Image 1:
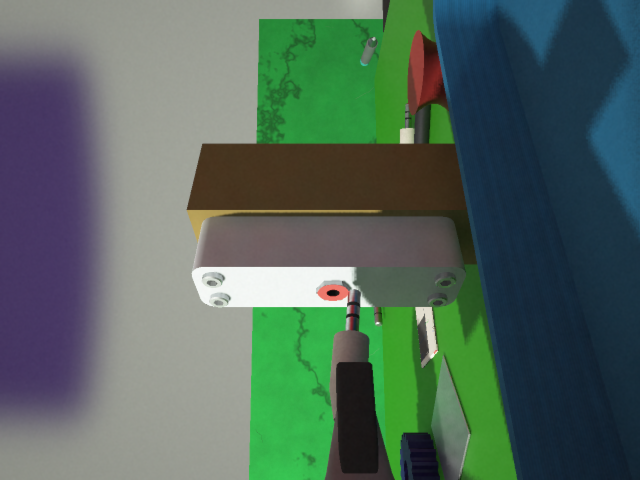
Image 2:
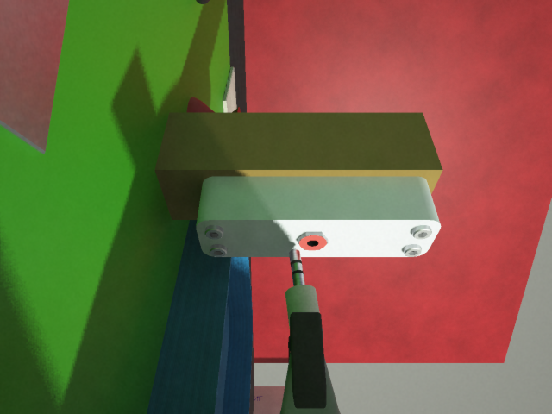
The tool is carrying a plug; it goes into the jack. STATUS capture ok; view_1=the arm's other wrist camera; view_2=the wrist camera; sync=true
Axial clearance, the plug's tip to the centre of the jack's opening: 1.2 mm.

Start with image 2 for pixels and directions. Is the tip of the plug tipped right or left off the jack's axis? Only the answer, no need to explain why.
Left
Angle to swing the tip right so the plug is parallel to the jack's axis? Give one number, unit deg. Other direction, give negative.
6
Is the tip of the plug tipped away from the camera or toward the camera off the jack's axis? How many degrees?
Toward, 1 degree
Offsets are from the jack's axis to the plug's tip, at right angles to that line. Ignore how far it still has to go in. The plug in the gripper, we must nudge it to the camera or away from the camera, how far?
To the camera, 2 mm.
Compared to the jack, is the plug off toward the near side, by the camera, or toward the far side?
Toward the far side, 2 mm.
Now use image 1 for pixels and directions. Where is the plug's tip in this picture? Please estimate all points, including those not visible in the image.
[354, 291]
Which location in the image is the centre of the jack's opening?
[333, 292]
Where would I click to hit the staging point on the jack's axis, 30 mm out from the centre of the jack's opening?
[335, 401]
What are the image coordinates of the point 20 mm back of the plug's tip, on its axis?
[350, 361]
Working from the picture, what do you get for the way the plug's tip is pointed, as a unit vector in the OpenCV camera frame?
[0.10, -0.78, 0.62]
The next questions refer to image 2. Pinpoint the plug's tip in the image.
[294, 251]
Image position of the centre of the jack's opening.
[312, 243]
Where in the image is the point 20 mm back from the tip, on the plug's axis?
[303, 311]
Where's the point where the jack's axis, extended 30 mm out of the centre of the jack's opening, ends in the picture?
[319, 338]
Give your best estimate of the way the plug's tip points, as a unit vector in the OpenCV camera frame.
[-0.10, -0.79, 0.61]
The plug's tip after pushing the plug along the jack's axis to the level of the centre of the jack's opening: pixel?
[294, 247]
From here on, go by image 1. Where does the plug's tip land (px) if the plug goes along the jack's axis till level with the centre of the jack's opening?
[354, 287]
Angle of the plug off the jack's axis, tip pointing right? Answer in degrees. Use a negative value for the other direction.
6
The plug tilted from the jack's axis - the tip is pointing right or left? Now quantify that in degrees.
Right, 6 degrees
